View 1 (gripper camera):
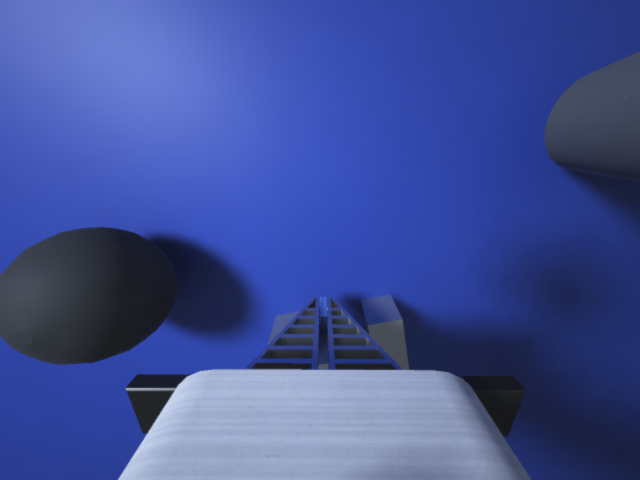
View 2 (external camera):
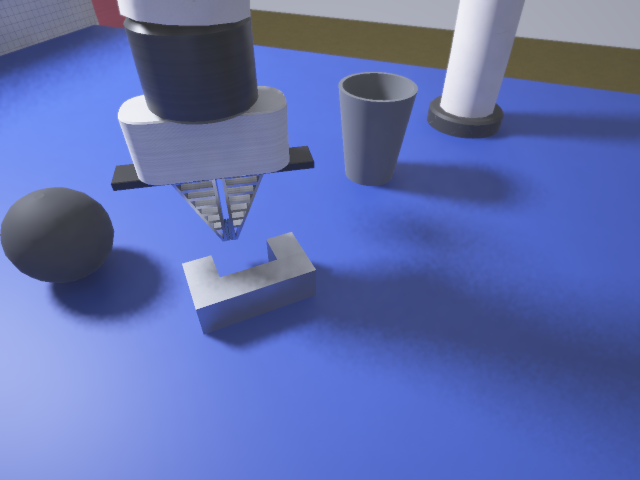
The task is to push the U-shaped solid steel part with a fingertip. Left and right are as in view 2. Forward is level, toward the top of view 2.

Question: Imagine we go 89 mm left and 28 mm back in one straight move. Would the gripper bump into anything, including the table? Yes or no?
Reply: Yes
